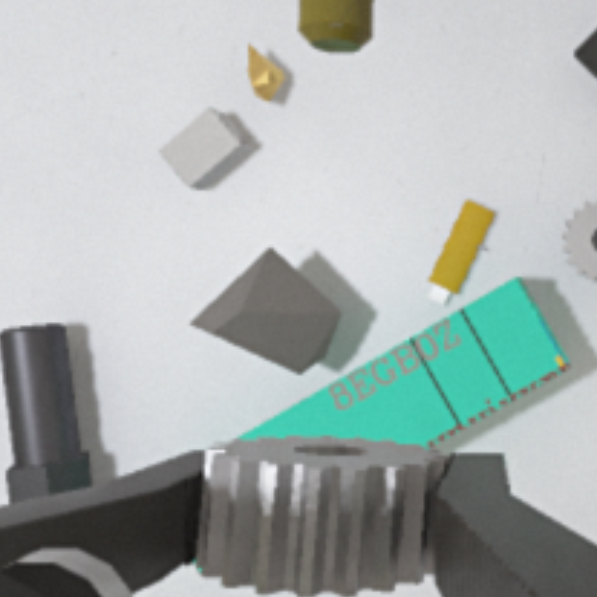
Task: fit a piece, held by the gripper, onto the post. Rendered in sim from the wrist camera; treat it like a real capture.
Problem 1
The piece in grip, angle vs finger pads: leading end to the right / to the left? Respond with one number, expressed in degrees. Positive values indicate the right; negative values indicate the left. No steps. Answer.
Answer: 3

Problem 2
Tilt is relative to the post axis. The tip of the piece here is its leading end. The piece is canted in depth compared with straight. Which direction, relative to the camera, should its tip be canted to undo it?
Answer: Toward the camera

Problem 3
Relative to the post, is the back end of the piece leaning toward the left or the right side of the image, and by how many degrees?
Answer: Toward the left side, 4 degrees

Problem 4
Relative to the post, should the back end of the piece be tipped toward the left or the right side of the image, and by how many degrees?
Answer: Toward the right side, 4 degrees

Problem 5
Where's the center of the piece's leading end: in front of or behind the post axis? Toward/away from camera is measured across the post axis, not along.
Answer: Behind

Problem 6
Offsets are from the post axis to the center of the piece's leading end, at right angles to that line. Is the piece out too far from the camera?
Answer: Yes
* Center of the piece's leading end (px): (331, 450)
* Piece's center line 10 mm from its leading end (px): (326, 516)

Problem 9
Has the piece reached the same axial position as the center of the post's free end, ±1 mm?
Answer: No
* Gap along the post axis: 60.9 mm
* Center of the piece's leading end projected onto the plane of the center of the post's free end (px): (339, 55)
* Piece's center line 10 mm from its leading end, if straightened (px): (330, 516)
